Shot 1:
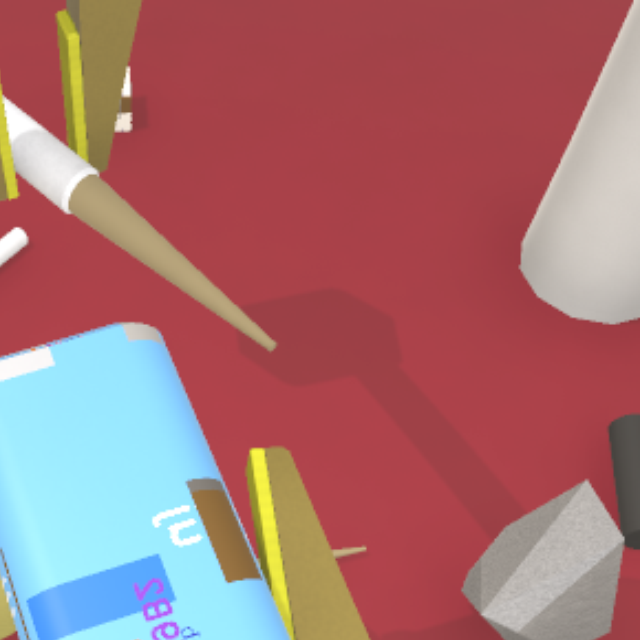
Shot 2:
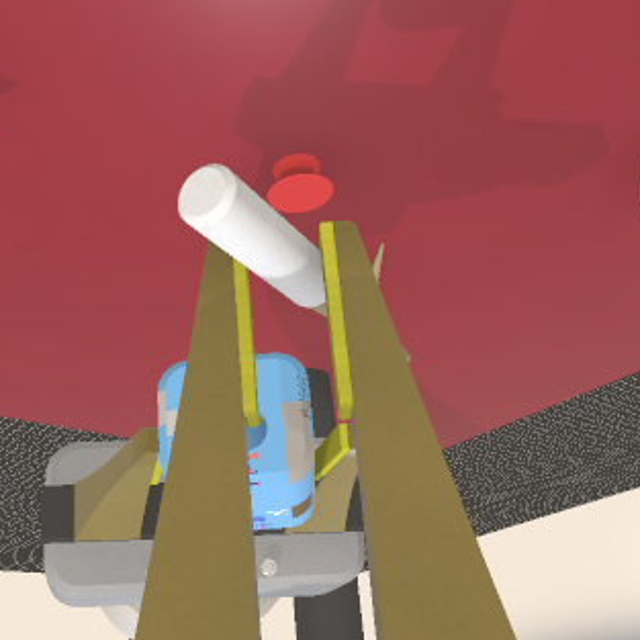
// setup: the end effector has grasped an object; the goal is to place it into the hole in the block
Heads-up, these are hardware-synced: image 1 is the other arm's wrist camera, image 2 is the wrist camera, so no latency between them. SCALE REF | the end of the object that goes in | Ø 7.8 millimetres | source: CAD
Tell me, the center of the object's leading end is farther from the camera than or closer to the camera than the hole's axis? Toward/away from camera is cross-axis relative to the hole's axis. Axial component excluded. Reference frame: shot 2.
farther
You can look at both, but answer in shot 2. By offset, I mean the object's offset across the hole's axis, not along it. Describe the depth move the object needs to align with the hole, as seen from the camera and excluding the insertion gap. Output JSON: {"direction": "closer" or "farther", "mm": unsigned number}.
{"direction": "closer", "mm": 16.1}
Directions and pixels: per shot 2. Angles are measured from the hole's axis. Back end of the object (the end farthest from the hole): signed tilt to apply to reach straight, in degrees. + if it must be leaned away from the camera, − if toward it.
4°
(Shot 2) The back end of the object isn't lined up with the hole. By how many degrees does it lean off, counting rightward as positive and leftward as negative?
-25°
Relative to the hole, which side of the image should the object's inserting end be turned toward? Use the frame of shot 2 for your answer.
Left
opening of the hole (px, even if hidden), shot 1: (67, 377)
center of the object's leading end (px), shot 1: (273, 347)
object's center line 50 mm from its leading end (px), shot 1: (66, 179)
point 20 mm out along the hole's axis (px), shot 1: (29, 275)
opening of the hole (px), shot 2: (243, 428)
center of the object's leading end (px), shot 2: (407, 358)
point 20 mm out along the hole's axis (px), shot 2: (235, 398)
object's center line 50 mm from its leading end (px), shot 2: (302, 273)
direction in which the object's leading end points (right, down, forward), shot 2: [0.48, 0.29, 0.83]
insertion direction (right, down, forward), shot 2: [0.07, 0.37, 0.93]
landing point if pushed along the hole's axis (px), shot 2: (406, 361)
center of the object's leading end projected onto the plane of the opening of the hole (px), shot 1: (277, 356)
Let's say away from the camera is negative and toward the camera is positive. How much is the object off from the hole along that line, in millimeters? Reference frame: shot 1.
-19.8 mm
